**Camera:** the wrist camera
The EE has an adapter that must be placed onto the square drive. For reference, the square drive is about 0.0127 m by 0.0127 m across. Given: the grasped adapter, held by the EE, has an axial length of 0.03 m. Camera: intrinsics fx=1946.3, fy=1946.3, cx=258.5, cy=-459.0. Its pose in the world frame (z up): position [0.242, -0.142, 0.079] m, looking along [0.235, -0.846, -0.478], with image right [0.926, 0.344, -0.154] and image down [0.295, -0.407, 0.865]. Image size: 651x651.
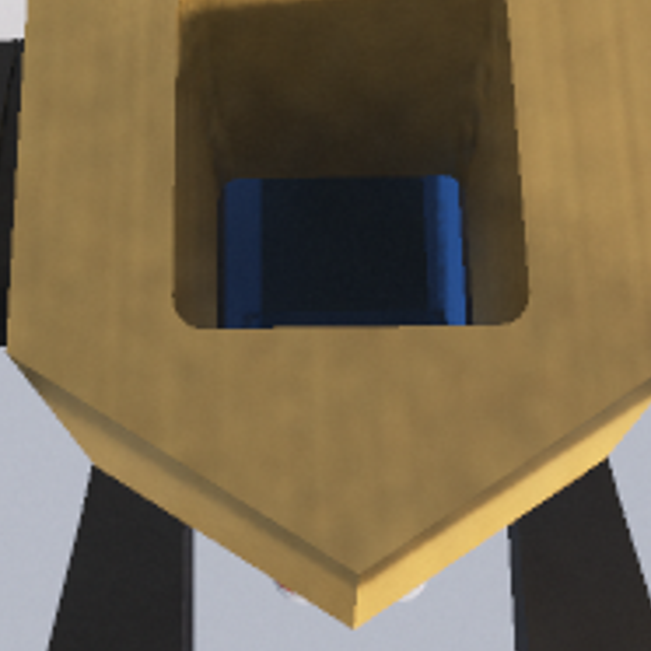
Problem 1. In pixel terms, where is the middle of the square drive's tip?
(342, 224)
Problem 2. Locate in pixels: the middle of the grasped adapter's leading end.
(344, 307)
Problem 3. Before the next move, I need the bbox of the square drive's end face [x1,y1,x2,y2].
[243, 123, 447, 330]
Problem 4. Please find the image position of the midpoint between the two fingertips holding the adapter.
(340, 62)
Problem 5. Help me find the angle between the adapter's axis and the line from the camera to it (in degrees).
11 degrees
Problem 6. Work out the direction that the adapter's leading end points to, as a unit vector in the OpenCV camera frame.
[0.03, 0.54, 0.84]
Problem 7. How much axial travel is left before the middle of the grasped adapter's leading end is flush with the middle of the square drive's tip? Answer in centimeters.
Unclear from nearly end-on: probably 0 to 0.9 cm. A look from the side would settle it.
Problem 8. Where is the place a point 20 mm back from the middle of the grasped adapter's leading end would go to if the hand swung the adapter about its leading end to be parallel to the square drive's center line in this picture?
(342, 213)
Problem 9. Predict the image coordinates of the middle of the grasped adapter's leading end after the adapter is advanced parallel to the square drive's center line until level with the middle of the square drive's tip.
(344, 311)
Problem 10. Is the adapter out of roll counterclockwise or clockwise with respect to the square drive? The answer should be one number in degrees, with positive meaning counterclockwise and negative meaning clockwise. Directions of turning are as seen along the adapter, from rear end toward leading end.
0
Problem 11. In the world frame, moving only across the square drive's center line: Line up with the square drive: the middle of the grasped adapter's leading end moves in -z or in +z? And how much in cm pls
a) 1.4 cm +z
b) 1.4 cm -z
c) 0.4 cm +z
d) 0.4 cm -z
d
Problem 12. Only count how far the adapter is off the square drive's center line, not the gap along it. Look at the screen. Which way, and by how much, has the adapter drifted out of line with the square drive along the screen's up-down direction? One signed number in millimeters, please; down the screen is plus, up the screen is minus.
+4 mm
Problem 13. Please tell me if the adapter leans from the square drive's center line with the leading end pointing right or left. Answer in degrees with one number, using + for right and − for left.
0
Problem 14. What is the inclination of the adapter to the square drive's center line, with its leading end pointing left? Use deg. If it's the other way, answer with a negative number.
0
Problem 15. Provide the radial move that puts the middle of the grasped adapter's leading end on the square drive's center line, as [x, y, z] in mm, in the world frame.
[-0.5, -0.5, -4.3]
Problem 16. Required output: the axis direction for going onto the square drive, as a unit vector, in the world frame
[0.39, -0.92, 0.05]
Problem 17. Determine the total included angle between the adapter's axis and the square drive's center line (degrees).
0 degrees
